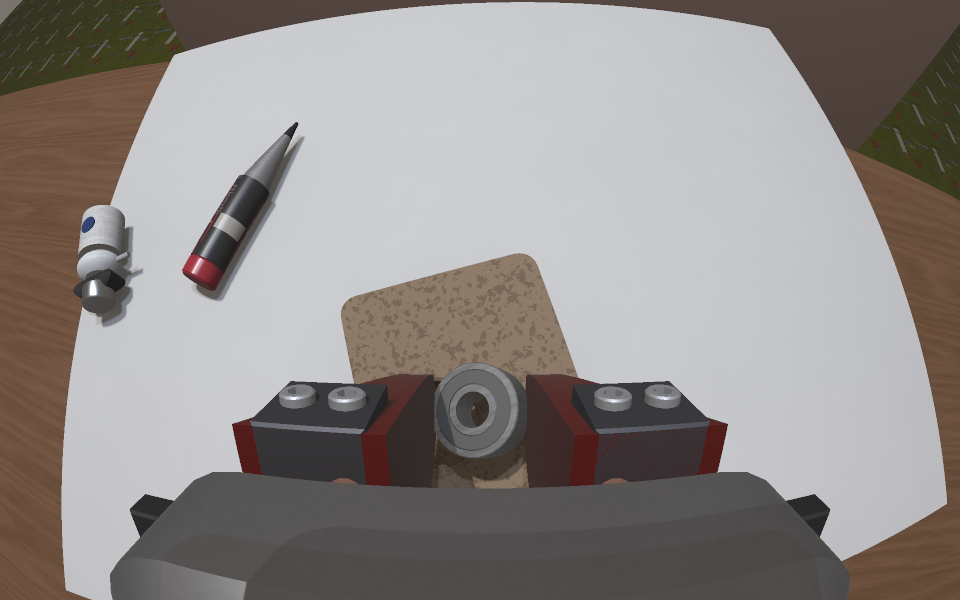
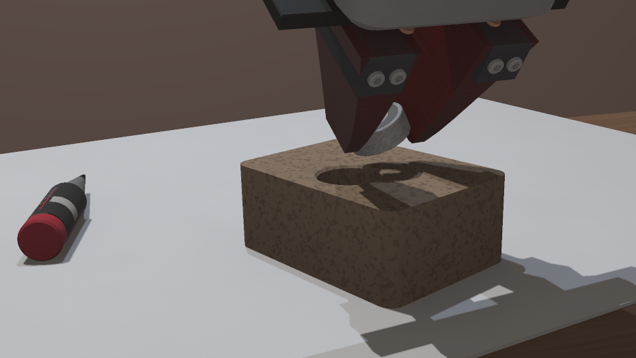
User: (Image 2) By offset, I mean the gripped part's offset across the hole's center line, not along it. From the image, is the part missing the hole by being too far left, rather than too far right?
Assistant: No
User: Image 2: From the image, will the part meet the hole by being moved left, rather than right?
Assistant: Yes
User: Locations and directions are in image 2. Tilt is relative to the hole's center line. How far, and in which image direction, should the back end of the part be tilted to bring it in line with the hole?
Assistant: 21.1° to the right
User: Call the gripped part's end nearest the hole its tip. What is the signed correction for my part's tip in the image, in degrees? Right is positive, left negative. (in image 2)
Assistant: -21.1°
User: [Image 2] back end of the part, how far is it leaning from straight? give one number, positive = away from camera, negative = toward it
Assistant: -14.5°
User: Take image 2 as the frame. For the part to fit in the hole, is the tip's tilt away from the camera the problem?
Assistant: Yes
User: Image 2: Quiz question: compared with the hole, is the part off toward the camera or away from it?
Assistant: Away from it
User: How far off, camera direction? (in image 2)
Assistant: 8.1 mm too far from the camera.
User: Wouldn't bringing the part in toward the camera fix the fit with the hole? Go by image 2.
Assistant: Yes
